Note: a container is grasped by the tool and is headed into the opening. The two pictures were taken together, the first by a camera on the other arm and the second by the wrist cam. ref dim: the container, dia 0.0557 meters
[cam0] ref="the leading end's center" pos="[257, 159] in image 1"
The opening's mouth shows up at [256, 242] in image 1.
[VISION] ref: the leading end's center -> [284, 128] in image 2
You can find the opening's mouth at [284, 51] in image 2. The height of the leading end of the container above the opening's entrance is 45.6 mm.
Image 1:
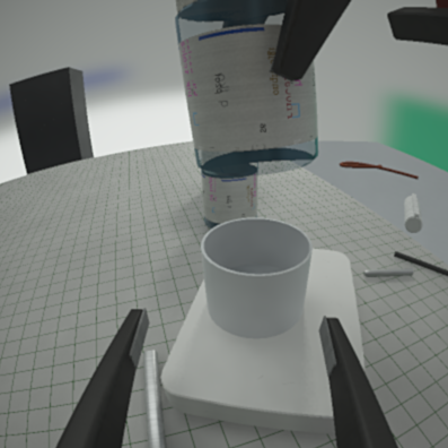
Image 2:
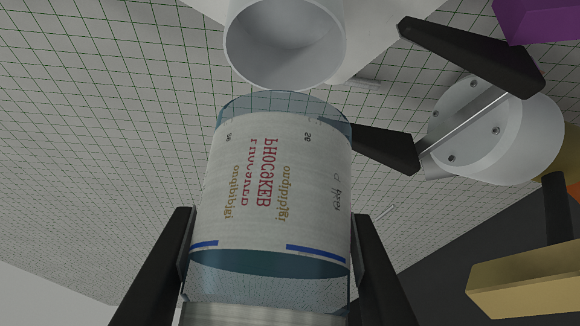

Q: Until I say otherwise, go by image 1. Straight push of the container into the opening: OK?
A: Not yet. Swing the container's rear end 6° to the right, pivoting on its leading end. Move the container 1.6 mm away from the viewer. Then push it straight in.

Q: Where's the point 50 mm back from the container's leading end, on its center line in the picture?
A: [246, 51]

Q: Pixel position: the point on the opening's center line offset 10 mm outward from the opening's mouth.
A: [257, 225]

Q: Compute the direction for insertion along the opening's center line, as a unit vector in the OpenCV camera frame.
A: [0.00, 0.80, 0.59]

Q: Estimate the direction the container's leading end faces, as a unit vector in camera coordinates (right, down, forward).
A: [0.10, 0.81, 0.57]

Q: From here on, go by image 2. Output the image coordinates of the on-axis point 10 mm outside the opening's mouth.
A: [284, 65]

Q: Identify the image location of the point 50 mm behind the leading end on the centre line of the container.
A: [271, 247]

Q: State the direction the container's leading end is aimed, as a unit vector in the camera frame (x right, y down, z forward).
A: [0.09, -0.90, 0.43]

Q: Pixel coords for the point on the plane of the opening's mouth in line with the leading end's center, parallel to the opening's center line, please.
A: [287, 52]

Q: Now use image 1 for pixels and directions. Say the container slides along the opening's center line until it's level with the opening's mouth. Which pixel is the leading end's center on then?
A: [256, 243]
